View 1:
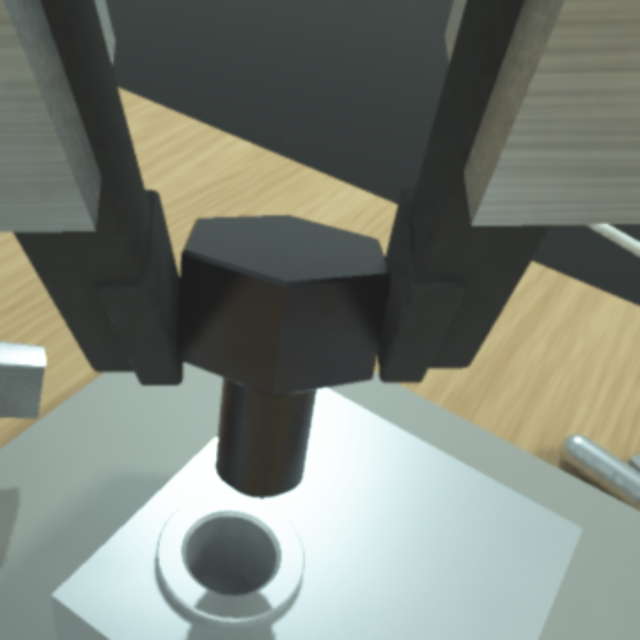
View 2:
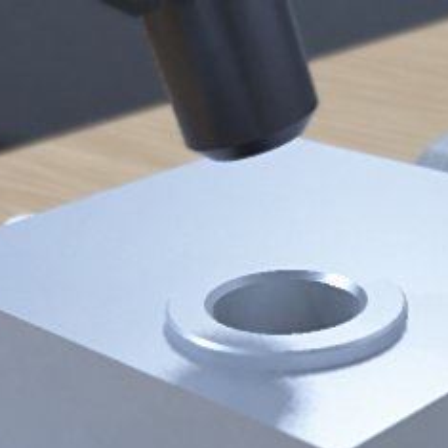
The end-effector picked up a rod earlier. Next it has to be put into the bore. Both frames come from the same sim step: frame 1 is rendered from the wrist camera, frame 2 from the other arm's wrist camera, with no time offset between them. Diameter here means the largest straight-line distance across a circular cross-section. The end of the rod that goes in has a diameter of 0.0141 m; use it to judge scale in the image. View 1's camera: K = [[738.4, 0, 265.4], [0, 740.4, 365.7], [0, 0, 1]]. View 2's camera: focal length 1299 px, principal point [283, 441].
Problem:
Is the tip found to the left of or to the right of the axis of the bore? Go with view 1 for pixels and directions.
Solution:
right
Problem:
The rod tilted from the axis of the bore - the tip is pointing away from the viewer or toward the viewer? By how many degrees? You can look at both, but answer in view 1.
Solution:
toward, 15°
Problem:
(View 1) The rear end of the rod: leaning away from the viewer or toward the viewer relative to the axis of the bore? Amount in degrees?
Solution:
away, 15°
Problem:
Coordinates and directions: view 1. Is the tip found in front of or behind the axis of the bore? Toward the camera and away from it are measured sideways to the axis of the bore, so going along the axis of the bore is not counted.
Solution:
behind
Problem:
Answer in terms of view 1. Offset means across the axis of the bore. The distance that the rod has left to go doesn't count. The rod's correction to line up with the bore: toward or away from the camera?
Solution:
Toward
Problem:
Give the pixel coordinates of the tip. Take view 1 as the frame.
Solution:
[258, 479]
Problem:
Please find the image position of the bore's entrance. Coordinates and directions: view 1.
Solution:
[231, 551]
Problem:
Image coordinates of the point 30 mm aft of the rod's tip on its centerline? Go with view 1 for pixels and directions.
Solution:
[280, 303]
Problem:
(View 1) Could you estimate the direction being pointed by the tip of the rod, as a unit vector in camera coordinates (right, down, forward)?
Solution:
[-0.11, 0.89, 0.45]
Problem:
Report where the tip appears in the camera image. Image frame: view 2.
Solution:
[257, 141]
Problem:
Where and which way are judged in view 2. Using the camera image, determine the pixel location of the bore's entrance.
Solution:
[285, 300]
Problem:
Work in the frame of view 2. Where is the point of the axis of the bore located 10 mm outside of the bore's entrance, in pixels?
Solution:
[282, 208]
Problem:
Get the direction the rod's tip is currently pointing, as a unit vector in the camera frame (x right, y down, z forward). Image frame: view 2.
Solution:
[0.30, 0.84, 0.45]
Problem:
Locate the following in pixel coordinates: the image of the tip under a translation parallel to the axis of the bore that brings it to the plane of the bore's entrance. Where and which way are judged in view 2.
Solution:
[264, 290]
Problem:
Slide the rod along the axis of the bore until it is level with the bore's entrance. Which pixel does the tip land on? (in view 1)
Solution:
[246, 538]
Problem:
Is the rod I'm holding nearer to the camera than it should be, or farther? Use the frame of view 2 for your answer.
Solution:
It's farther than it should be.
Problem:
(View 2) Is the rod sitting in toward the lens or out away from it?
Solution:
out
